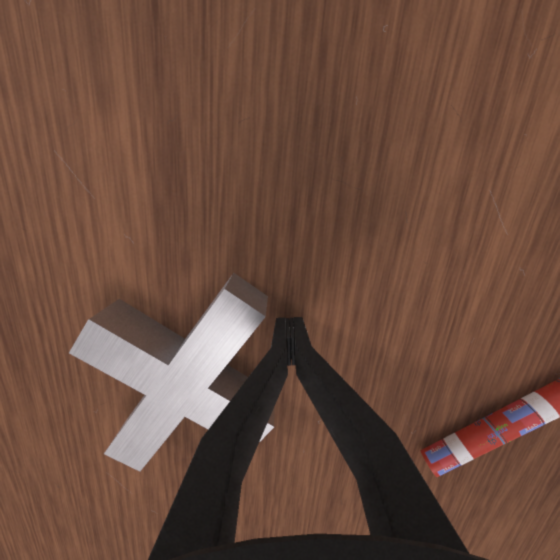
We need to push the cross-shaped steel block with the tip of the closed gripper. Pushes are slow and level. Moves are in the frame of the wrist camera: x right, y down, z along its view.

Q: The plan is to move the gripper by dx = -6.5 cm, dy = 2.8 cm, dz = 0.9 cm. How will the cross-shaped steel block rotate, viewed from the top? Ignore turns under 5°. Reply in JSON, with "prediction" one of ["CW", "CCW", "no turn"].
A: {"prediction": "no turn"}

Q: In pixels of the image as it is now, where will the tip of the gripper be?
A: [179, 374]

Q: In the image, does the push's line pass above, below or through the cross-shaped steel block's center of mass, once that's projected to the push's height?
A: Through it
